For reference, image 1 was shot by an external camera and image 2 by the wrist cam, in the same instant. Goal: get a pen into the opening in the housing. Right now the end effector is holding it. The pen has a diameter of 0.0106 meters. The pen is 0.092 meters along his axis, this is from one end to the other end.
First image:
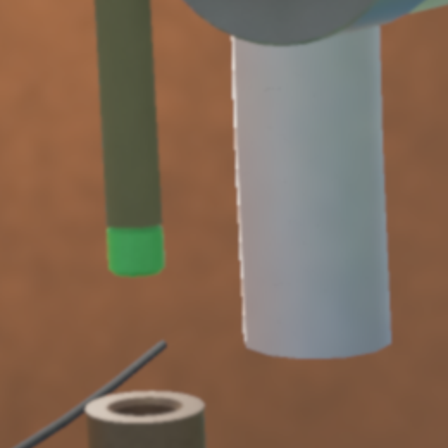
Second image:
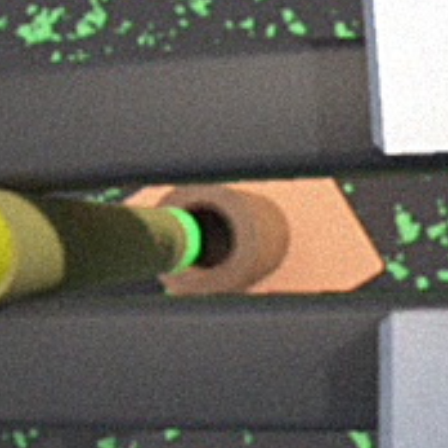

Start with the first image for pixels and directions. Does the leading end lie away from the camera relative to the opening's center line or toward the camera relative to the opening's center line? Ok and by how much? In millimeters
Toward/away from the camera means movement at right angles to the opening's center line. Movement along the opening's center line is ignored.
0 mm
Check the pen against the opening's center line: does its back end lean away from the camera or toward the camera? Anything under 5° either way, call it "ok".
ok
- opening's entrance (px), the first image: [144, 406]
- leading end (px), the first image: [137, 272]
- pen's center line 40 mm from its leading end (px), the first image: [125, 60]
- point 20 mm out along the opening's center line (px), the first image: [138, 301]
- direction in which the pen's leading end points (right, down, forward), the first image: [0.06, 1.00, 0.02]
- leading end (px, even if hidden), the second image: [168, 240]
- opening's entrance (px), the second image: [200, 239]
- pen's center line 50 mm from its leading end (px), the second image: [68, 244]
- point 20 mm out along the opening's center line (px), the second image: [176, 240]
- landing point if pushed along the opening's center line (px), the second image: [200, 238]
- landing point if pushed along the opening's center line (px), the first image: [144, 406]
